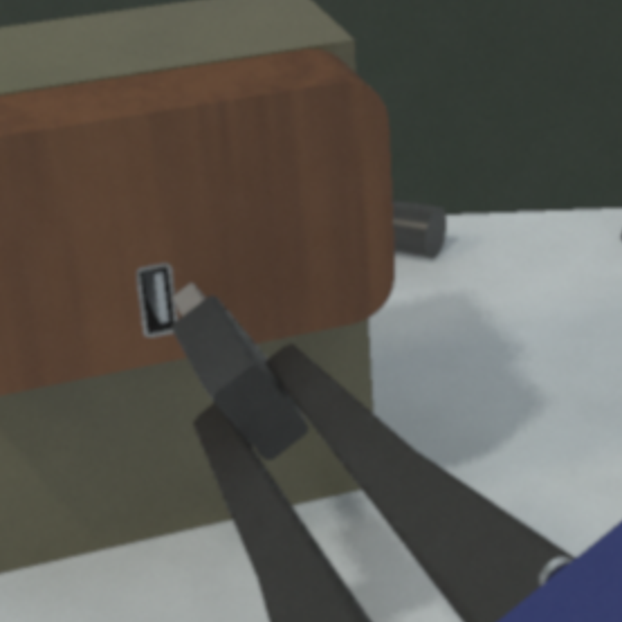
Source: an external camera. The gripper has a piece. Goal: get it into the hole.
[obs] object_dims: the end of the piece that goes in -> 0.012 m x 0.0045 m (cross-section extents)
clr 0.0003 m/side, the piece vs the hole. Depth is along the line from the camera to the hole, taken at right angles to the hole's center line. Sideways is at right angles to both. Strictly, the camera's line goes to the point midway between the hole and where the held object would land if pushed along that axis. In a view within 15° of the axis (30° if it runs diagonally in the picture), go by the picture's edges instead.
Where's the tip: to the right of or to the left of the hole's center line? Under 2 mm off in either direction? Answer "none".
right

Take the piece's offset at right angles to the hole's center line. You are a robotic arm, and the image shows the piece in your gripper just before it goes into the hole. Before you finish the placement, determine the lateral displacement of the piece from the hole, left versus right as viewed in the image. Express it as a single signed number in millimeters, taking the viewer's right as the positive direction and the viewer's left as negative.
+6 mm

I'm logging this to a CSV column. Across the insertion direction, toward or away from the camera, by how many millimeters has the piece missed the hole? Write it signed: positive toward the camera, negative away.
-3

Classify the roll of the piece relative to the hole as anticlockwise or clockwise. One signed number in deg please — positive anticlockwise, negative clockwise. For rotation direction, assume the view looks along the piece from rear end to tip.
+30.0

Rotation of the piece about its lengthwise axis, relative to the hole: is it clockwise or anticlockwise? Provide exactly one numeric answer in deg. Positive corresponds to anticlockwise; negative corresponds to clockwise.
+30.0

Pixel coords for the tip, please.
[201, 312]

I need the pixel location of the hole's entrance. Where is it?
[157, 300]

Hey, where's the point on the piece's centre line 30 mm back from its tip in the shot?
[248, 391]

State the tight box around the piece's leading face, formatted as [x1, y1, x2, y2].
[171, 281, 230, 343]

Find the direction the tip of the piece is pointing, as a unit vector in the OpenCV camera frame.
[-0.36, -0.48, 0.80]

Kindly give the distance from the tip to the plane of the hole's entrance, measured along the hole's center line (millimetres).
7 mm

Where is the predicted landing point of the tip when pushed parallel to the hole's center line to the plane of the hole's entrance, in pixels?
[191, 296]

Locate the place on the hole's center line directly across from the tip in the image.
[166, 317]

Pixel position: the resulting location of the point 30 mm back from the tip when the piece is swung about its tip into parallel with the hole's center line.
[248, 391]
